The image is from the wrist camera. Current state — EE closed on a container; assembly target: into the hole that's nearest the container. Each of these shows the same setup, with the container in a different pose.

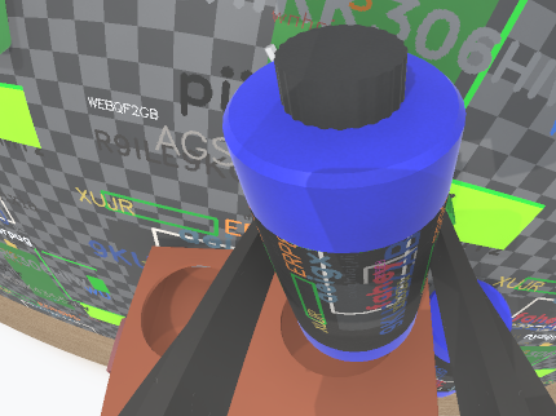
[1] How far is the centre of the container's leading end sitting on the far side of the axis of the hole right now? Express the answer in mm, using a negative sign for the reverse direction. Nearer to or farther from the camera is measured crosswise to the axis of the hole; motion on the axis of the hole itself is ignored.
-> +3.9
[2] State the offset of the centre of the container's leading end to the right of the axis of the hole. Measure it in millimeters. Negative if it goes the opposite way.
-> +9.3
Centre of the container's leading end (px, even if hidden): (356, 305)
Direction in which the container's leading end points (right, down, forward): [-0.01, 0.64, 0.77]

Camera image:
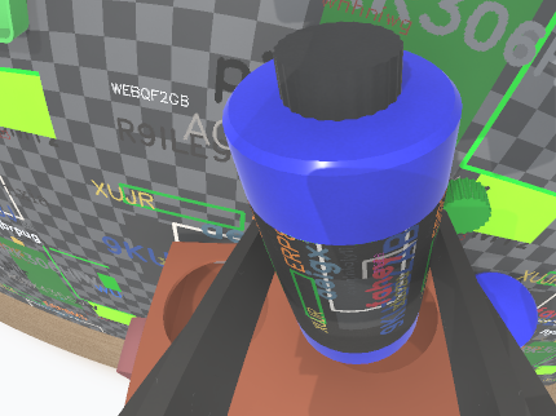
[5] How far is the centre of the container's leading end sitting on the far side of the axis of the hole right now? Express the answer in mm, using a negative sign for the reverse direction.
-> +2.9
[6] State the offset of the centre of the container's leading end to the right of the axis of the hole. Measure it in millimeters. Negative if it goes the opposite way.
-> -9.1
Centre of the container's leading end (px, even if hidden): (357, 308)
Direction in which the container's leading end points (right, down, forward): [0.00, 0.66, 0.75]

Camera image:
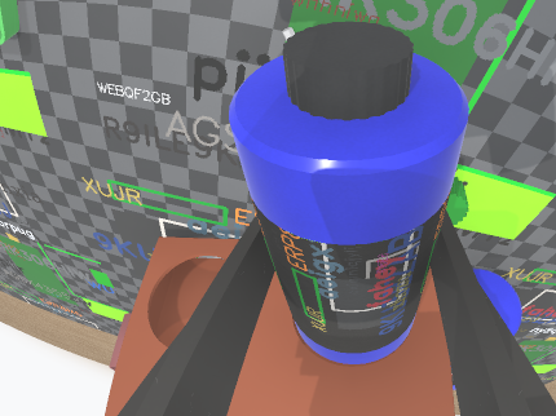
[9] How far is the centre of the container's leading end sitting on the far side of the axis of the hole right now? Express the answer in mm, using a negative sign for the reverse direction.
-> -0.7
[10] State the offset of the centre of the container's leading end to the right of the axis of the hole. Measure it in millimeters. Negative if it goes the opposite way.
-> +0.6
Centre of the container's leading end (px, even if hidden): (354, 308)
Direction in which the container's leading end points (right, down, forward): [-0.03, 0.67, 0.75]

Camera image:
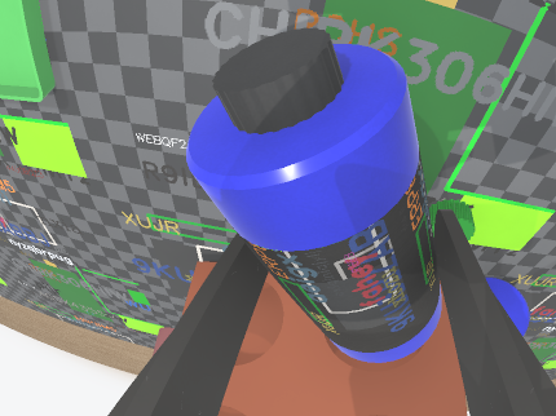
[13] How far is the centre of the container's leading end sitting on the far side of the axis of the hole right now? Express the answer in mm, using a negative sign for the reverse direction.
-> -5.8
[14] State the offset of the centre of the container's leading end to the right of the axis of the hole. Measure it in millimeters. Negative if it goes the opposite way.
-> +3.7
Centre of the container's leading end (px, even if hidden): (381, 306)
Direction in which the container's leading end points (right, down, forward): [0.21, 0.64, 0.74]

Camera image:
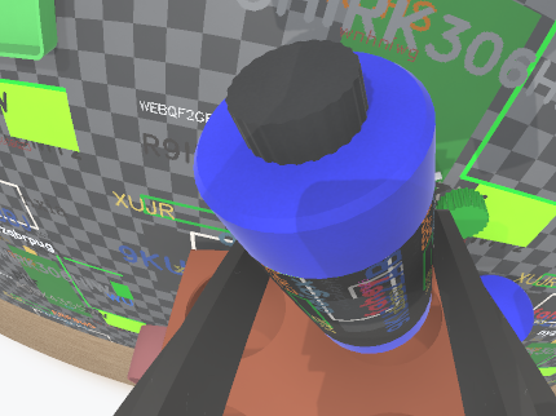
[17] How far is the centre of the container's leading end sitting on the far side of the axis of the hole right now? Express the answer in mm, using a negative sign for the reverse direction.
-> +1.1
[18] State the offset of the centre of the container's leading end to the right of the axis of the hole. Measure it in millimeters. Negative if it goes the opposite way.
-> -7.7
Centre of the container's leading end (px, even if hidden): (371, 296)
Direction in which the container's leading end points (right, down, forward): [0.13, 0.56, 0.82]

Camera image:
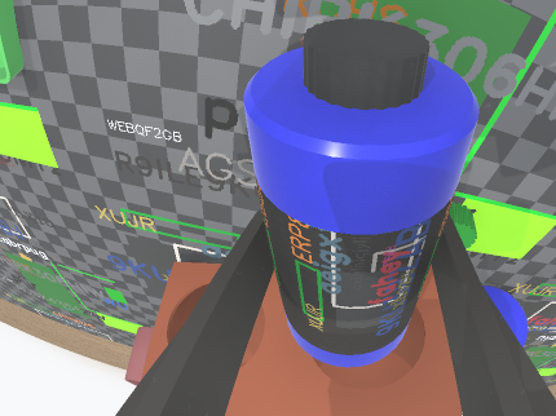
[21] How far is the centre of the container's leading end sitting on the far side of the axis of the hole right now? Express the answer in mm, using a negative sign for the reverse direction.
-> +6.4
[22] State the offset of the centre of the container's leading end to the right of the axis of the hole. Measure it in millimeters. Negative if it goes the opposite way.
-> -7.6
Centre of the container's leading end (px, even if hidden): (347, 311)
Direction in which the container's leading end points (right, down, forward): [-0.08, 0.69, 0.72]

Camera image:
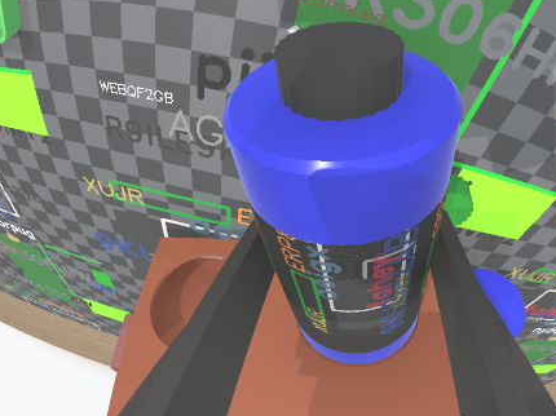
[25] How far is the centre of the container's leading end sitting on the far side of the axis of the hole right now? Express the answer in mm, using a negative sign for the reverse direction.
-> 0.0
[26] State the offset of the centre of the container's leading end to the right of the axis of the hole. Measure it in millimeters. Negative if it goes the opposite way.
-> 0.0
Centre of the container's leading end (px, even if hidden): (357, 308)
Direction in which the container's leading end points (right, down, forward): [0.00, 0.66, 0.75]

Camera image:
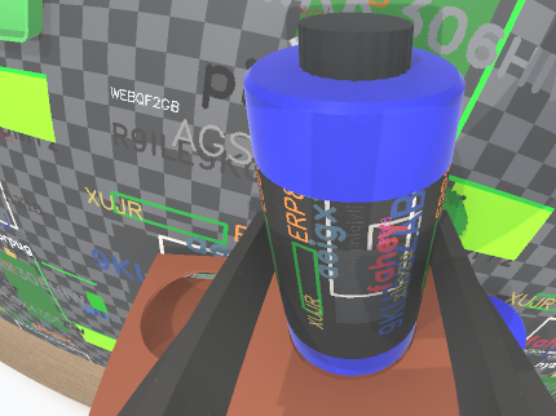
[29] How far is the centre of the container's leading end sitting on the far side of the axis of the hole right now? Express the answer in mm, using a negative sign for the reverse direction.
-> -0.3
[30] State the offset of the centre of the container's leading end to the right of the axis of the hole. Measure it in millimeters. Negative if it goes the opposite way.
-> 0.0
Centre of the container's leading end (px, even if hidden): (351, 321)
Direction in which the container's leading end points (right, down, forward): [-0.04, 0.78, 0.63]
